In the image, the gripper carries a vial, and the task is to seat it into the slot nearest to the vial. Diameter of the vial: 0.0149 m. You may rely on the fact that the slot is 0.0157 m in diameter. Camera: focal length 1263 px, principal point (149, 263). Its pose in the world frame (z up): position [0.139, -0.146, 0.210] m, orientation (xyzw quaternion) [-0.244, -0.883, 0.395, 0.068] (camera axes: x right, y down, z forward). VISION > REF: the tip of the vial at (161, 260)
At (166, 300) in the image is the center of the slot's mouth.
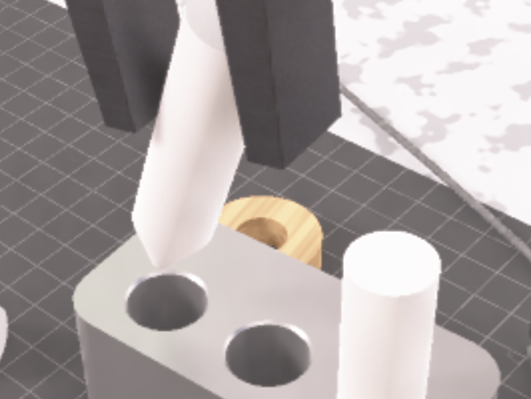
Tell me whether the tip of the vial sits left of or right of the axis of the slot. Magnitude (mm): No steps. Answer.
Left, 0.3 mm

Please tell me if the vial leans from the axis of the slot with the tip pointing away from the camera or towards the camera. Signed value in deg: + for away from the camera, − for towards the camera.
+14.8

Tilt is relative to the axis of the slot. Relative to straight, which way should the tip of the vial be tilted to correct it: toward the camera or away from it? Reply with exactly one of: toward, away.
toward

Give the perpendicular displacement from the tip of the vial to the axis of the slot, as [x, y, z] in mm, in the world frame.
[-1.1, -1.4, 0.0]

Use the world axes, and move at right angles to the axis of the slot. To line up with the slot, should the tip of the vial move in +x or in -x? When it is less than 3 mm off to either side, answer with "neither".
neither

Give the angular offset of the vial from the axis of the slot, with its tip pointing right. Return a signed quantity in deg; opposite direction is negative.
-12.3

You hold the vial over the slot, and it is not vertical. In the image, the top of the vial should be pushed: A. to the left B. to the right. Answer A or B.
A

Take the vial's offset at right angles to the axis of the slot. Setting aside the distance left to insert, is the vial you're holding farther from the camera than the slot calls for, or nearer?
Nearer
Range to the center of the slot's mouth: 24.5 cm
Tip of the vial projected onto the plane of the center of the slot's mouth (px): (165, 306)
